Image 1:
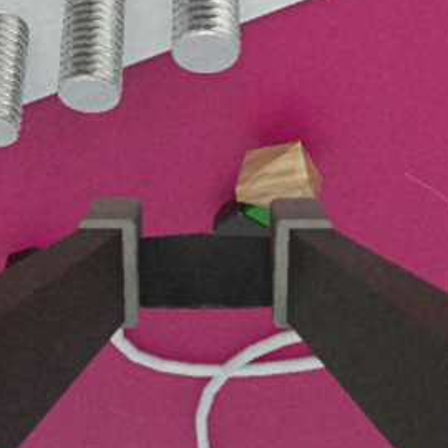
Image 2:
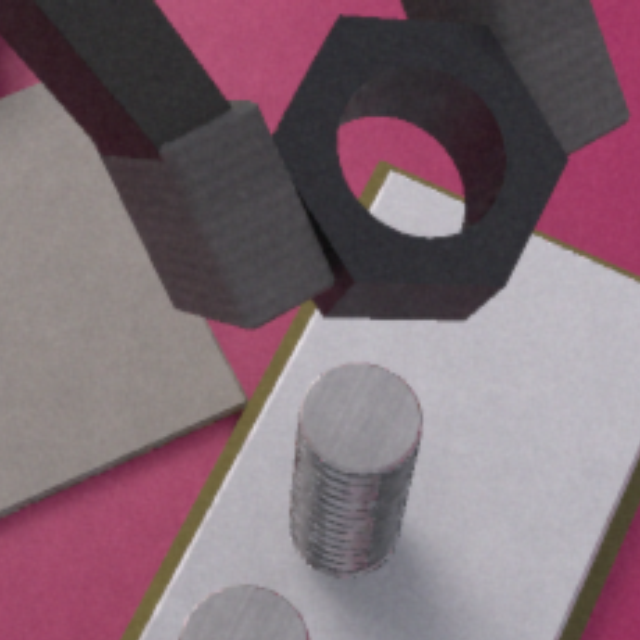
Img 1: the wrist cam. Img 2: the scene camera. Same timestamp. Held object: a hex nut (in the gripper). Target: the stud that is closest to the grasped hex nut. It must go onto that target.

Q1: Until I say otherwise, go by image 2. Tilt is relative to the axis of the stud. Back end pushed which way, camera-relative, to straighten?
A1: Away from the camera.
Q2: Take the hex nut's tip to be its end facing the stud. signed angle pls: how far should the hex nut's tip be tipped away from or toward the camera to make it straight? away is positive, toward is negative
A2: -13°
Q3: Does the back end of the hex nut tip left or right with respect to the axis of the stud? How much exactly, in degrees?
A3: right, 12°
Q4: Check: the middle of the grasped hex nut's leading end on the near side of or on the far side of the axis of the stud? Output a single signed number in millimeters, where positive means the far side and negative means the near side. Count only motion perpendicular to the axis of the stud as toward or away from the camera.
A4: 1.0
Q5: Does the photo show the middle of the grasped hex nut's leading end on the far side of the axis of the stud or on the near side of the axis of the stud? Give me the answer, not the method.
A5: far side
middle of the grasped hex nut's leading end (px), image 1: (205, 240)
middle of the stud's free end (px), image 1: (205, 54)
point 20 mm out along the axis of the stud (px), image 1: (205, 129)
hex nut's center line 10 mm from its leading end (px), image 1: (205, 289)
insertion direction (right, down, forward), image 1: [0.00, -0.92, 0.39]
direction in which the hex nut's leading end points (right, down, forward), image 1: [0.00, -1.00, 0.10]
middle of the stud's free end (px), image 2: (361, 416)
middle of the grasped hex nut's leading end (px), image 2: (386, 196)
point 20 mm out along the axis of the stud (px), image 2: (374, 337)
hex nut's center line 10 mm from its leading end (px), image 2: (413, 164)
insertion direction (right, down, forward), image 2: [-0.16, 0.33, 0.93]
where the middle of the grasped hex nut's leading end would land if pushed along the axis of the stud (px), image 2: (354, 408)
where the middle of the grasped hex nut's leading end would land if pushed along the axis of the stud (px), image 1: (205, 50)
